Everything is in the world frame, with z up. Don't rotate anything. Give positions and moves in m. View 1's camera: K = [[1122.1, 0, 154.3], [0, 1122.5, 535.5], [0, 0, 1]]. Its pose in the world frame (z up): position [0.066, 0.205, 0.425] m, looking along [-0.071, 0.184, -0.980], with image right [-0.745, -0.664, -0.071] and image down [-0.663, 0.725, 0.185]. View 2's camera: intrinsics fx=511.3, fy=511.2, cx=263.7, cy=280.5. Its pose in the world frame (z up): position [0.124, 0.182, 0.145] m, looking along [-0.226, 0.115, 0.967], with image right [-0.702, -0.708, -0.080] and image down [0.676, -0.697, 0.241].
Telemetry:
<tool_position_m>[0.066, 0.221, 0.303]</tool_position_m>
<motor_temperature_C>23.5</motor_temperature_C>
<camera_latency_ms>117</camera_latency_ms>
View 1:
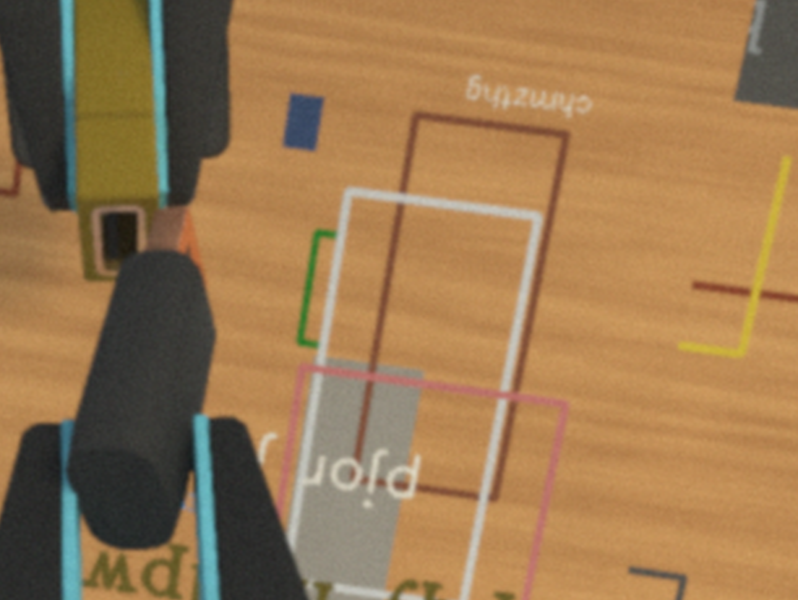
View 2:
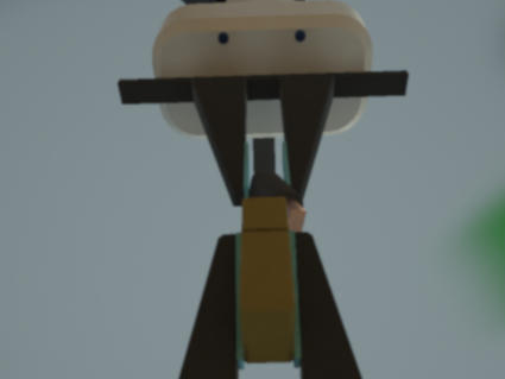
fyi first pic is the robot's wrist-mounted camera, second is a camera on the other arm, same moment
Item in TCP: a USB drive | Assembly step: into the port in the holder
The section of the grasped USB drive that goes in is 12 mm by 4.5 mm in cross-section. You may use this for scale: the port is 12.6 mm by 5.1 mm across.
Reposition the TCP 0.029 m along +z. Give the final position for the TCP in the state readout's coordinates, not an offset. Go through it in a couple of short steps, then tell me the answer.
Now at [0.066, 0.221, 0.303]
Move by [0.000, 0.000, 0.029]
x: 0.066 + 0.000 = 0.066
y: 0.221 + 0.000 = 0.221
z: 0.303 + 0.029 = 0.332
Final answer: [0.066, 0.221, 0.332]
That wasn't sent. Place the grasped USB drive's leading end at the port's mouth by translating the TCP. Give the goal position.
[0.073, 0.226, 0.295]
